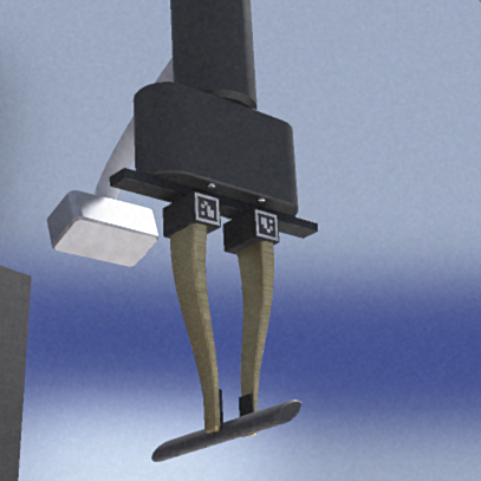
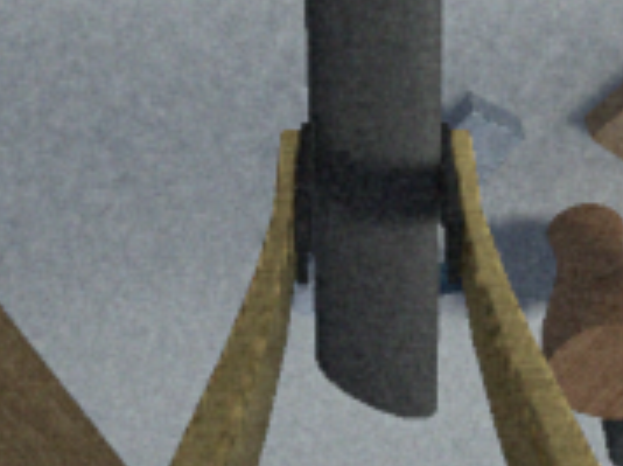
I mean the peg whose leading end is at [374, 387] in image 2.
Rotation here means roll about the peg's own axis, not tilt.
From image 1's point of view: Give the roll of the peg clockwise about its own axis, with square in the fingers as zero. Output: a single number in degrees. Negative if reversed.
-31
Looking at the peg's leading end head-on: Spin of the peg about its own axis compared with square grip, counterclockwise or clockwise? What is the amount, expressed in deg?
31° counterclockwise
